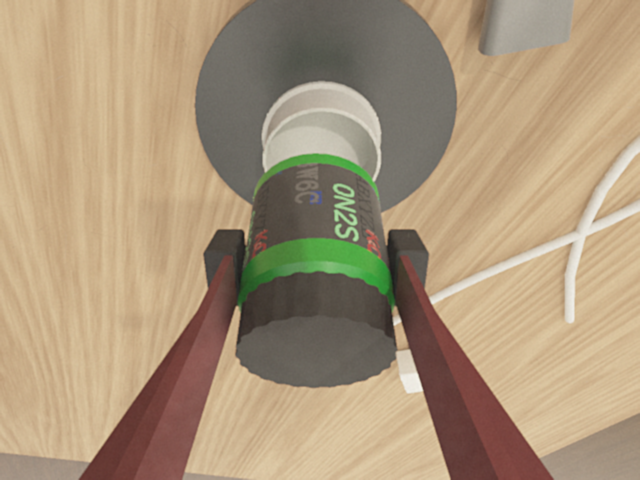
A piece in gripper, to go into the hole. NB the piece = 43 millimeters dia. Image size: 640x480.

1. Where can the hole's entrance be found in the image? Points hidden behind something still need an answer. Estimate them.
(321, 163)
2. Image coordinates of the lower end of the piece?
(316, 200)
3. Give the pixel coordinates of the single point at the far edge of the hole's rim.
(322, 207)
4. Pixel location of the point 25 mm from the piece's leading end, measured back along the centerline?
(316, 255)
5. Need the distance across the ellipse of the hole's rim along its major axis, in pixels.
112
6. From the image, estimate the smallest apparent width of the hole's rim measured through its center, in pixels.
95
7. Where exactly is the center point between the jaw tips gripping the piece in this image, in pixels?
(316, 254)
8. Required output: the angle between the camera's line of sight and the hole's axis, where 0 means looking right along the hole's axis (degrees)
33
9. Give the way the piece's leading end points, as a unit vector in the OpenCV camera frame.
[0.00, -0.75, 0.67]
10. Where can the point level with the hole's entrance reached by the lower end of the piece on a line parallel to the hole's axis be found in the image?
(316, 154)
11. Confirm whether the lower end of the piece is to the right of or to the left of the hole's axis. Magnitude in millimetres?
2.3 mm left
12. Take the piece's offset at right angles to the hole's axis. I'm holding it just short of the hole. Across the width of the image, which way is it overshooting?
To the left.
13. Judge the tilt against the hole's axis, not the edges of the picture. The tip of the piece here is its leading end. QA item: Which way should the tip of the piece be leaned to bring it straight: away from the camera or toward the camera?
The tip should be leaned 5° away from the camera.
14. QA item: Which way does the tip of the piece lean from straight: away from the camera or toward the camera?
The tip leans 5° toward the camera.
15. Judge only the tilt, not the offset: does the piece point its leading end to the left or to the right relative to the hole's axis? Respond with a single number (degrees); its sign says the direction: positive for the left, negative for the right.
0
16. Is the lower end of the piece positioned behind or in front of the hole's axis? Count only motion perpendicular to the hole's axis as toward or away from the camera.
In front
